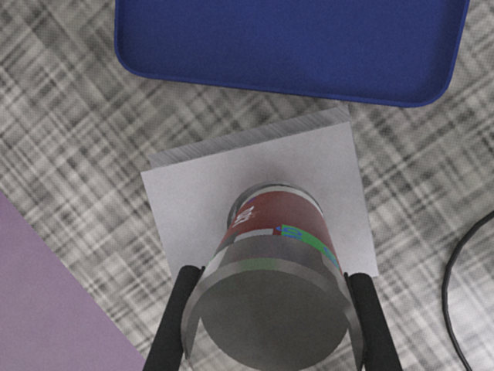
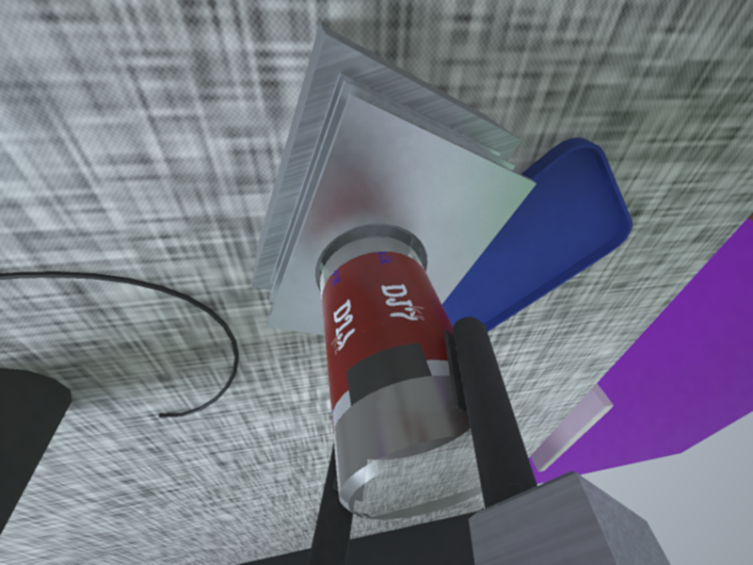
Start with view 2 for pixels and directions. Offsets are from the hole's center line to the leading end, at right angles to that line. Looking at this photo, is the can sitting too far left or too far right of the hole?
It's sitting too far left.

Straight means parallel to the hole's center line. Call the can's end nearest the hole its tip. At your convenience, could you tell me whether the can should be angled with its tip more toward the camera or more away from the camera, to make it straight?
Toward

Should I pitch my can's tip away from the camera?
No.

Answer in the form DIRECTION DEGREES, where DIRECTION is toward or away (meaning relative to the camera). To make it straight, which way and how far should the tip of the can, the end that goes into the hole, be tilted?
toward 3

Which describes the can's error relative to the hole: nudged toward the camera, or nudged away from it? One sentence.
It's nudged away from the camera.

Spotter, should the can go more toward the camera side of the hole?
Yes
